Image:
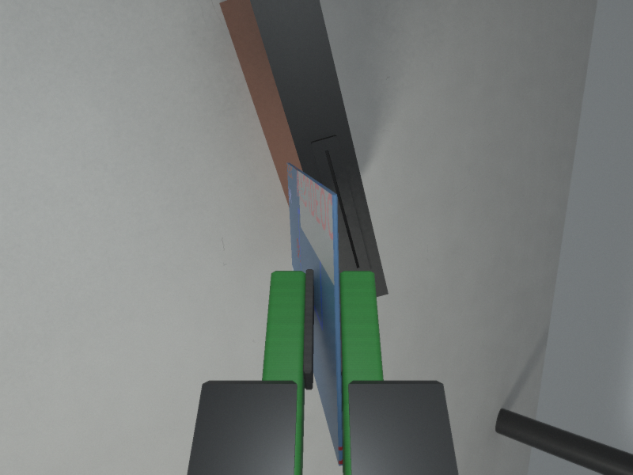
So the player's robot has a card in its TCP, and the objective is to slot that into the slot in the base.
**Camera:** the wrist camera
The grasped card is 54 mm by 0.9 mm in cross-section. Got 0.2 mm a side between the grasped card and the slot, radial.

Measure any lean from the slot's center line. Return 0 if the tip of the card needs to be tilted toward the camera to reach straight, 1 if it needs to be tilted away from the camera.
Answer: 0
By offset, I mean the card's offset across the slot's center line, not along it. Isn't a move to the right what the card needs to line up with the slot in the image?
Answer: Yes
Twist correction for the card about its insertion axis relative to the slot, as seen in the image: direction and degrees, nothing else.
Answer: counterclockwise 15°
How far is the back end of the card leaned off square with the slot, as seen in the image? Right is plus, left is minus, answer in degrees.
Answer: 7°
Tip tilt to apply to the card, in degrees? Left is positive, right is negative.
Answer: -7°
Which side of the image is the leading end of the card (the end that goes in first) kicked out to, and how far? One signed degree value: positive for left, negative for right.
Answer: 7°
